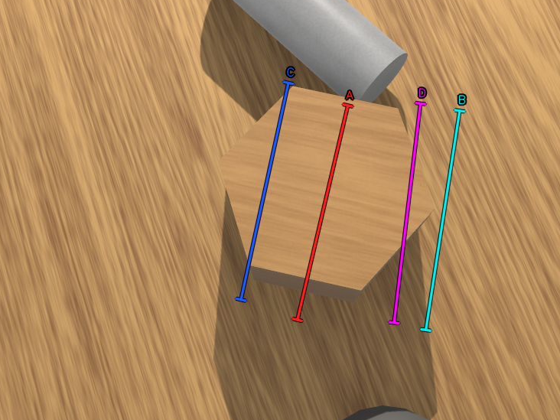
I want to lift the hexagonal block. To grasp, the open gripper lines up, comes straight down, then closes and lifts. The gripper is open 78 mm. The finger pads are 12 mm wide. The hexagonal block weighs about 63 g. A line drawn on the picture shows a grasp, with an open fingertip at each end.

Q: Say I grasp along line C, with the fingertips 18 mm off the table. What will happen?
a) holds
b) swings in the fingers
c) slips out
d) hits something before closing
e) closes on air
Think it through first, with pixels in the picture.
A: Open fingertips: (240, 299) and (288, 82)
Way in: clear.
The fingers overlap it by 14 mm from their tips.
Width at the pads: 61 mm
Once gripped, the pads press on it head-on.
Weight: about 63 g
Center of mass: (323, 197), 20 mm horizontally from the middle of where it's gripped
The pads can hold that.
Answer: a
